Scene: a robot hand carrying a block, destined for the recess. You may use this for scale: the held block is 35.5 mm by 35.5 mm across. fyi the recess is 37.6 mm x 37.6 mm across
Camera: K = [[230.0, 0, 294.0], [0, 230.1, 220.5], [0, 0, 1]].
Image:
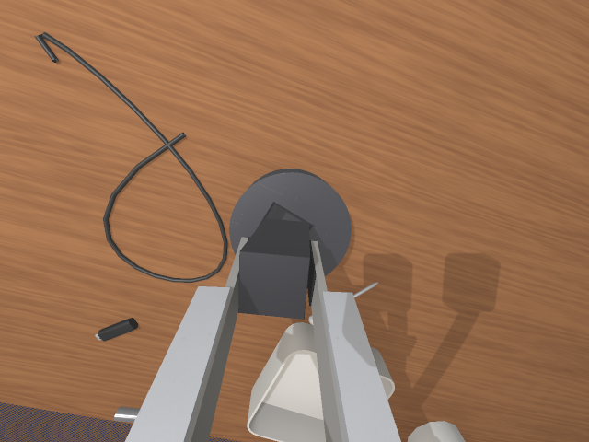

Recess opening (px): (282, 234)
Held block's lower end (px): (285, 241)
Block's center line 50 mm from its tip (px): (278, 267)
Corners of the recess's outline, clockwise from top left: (274, 204), (312, 227), (289, 261), (251, 241)
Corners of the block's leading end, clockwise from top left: (265, 218), (309, 222), (305, 263), (263, 259)
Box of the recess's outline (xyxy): [251, 204, 312, 261]
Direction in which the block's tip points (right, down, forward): [0.05, -0.24, 0.97]
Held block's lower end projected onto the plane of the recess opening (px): (285, 237)

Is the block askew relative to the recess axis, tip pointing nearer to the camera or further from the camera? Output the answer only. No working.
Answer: Further

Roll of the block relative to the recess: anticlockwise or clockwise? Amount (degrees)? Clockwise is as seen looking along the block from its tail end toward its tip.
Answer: Anticlockwise, 28 degrees

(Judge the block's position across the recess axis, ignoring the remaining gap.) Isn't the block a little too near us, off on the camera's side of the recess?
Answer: No

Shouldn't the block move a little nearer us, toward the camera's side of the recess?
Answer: Yes

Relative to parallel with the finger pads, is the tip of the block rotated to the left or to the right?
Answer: Right
